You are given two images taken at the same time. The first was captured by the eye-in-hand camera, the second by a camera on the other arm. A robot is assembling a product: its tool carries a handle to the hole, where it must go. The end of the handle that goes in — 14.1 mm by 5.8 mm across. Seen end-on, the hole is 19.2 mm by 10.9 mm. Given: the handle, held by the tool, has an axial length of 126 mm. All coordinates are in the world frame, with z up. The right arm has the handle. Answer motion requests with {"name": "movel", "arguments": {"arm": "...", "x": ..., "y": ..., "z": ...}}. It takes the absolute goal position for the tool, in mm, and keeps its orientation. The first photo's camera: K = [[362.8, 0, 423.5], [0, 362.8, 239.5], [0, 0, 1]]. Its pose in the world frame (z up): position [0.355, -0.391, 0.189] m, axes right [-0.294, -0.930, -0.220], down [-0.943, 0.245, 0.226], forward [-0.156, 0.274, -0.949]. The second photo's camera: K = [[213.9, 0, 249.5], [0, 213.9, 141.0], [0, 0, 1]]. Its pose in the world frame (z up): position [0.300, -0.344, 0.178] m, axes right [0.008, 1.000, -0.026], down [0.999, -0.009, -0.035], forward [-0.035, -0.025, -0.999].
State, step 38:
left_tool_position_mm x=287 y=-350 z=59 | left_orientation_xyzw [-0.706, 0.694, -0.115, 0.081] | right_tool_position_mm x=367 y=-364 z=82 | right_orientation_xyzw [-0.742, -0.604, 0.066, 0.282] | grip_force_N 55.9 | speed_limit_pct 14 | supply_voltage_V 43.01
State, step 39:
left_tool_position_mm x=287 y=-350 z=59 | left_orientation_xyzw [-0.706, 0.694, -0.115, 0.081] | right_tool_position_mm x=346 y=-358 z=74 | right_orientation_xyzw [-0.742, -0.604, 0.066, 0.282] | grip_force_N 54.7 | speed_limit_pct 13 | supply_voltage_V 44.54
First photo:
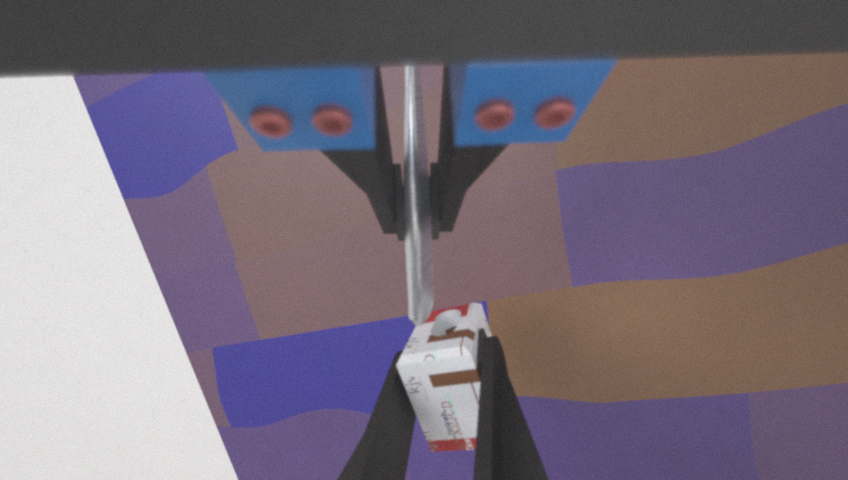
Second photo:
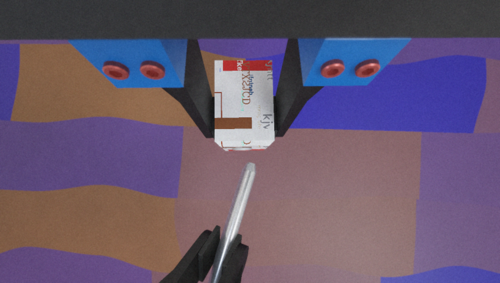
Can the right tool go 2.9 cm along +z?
{"name": "movel", "arguments": {"arm": "right", "x": 346, "y": -358, "z": 103}}
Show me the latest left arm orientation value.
[-0.706, 0.694, -0.115, 0.081]
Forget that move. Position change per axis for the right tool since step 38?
x=-21 y=6 z=-8
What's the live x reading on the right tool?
346
